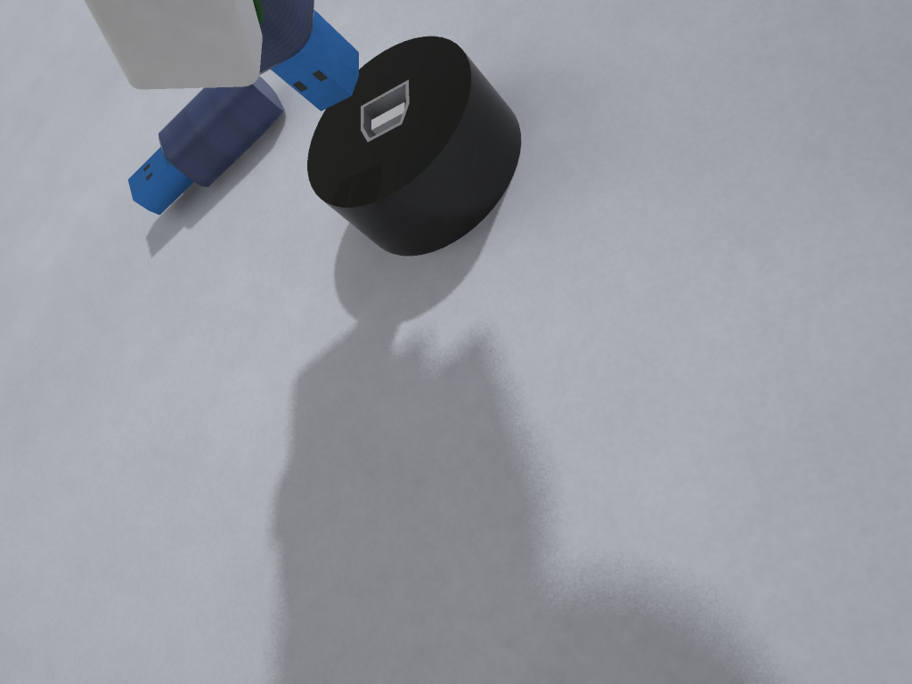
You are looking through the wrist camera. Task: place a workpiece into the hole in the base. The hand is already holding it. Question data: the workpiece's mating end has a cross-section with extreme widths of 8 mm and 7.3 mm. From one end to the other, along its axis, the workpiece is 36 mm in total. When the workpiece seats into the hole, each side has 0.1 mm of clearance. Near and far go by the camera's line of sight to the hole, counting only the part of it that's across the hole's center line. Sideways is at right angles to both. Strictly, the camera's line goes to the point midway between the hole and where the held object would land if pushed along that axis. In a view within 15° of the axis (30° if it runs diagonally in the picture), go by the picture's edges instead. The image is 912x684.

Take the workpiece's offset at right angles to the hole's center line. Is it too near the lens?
Yes
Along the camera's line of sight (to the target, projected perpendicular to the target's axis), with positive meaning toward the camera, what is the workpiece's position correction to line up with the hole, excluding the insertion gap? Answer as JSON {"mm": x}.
{"mm": -4.1}
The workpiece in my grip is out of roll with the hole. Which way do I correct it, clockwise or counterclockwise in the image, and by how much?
Counterclockwise, by 4°.
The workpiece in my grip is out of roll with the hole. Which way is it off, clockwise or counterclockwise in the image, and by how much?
Clockwise, by 4°.
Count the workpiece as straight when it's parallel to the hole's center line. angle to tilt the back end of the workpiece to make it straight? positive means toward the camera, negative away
-4°
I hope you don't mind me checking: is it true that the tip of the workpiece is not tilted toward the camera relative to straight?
Yes
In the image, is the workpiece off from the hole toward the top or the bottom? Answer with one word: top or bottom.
bottom
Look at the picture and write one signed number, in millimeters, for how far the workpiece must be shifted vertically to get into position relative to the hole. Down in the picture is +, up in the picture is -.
-1.9 mm
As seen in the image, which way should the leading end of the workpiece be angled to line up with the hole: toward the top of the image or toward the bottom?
bottom
